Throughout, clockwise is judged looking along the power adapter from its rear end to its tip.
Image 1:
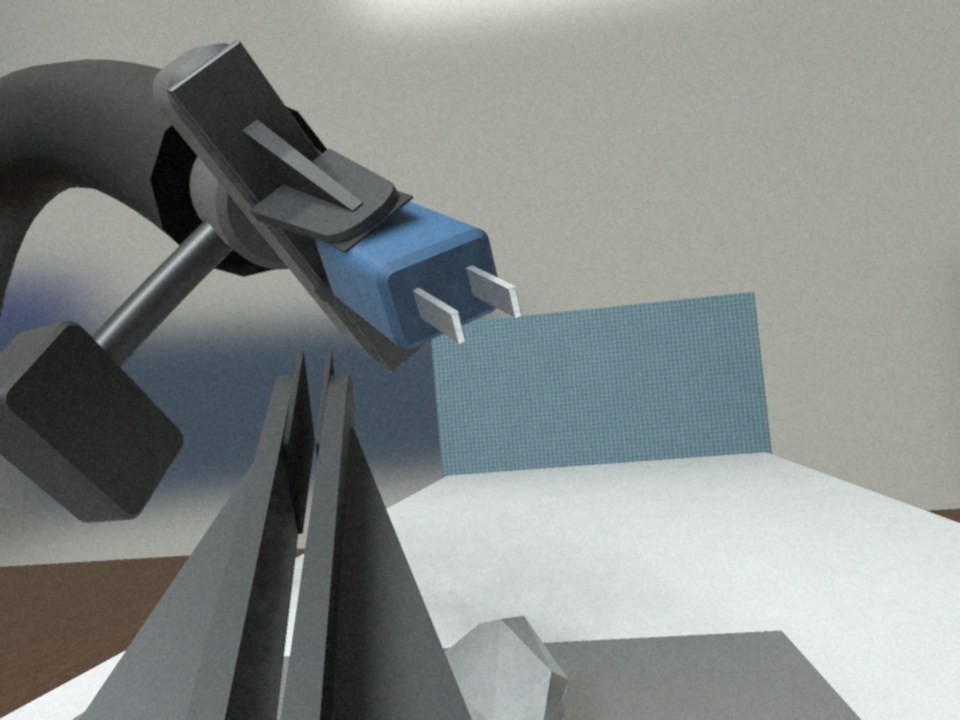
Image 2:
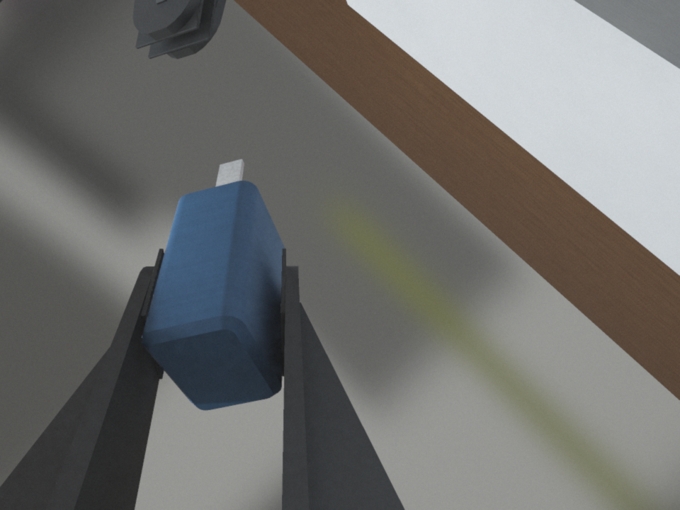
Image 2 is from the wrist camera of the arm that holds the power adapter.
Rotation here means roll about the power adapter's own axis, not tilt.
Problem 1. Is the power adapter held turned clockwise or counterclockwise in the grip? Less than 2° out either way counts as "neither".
Counterclockwise
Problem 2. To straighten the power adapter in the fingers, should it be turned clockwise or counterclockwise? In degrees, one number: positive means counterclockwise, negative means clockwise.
-18
